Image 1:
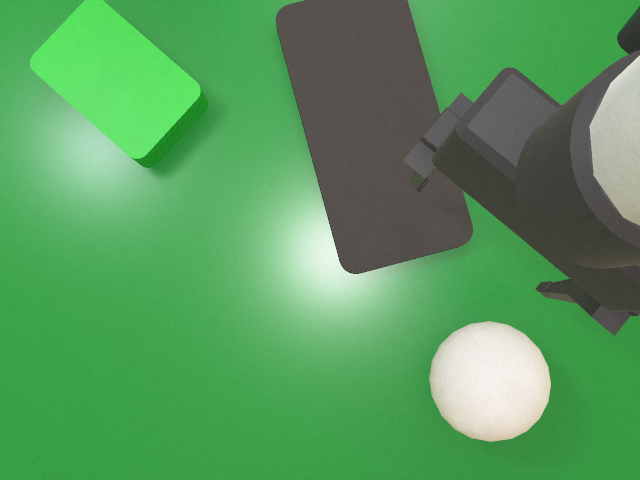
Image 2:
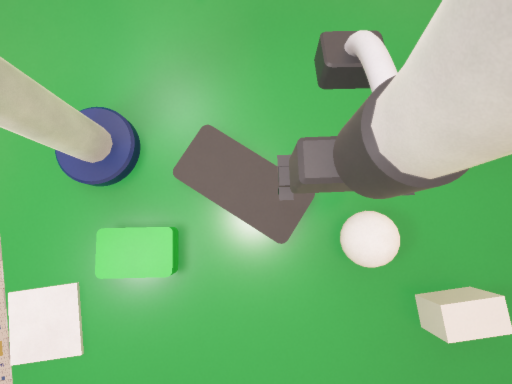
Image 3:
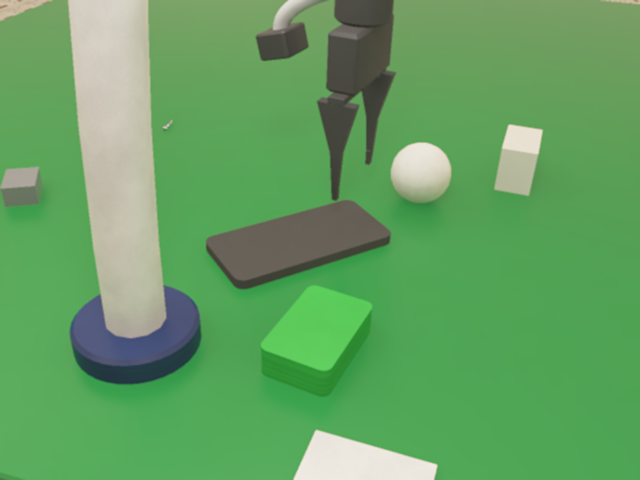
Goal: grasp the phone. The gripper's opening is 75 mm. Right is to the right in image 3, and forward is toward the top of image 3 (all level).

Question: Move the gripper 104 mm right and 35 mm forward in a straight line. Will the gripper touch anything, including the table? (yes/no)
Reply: yes
